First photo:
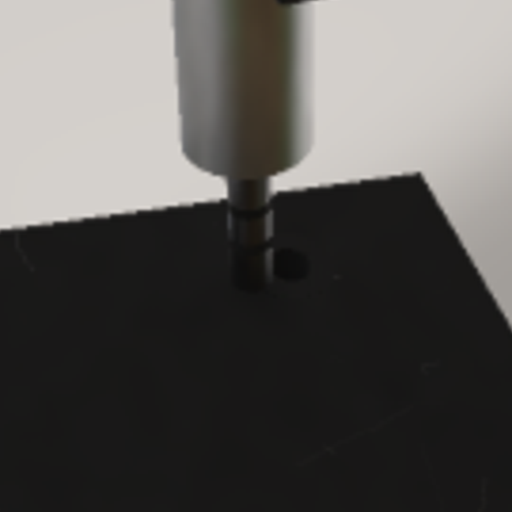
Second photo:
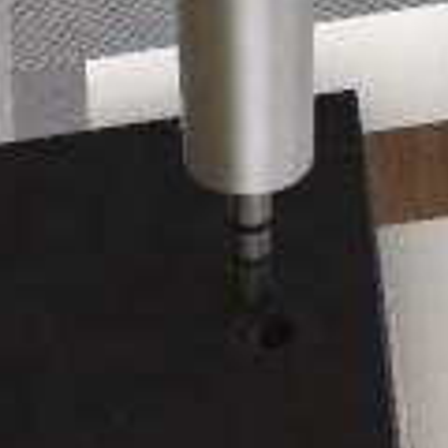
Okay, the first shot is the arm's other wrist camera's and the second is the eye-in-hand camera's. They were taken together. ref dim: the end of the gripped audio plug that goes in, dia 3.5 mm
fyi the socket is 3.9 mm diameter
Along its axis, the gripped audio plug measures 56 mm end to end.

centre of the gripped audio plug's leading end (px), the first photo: (251, 283)
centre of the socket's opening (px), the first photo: (289, 265)
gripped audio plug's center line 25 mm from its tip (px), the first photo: (242, 11)
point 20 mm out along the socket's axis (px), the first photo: (329, 72)
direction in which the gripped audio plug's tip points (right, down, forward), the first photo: [0.03, 0.70, 0.72]
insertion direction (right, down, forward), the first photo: [-0.13, 0.62, 0.78]
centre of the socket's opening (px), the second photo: (274, 331)
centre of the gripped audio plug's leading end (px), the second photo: (251, 296)
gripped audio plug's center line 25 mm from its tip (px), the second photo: (245, 31)
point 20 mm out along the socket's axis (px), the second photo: (233, 148)
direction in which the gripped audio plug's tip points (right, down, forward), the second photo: [0.03, 0.70, 0.72]
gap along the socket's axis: 0.4 mm
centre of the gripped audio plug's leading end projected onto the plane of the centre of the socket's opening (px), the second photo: (252, 299)
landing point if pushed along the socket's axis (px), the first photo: (251, 286)
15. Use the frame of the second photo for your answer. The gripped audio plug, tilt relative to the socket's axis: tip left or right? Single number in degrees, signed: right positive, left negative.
-9
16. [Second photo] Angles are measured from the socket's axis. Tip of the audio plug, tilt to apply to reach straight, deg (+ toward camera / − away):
-6°
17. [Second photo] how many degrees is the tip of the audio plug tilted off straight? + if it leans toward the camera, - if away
+6°
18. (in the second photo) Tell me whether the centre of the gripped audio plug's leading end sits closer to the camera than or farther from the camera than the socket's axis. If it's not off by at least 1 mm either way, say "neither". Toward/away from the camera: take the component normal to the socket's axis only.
farther
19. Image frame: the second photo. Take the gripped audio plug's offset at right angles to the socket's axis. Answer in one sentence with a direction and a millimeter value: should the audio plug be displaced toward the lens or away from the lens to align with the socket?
It should be displaced 4.3 mm toward the lens.
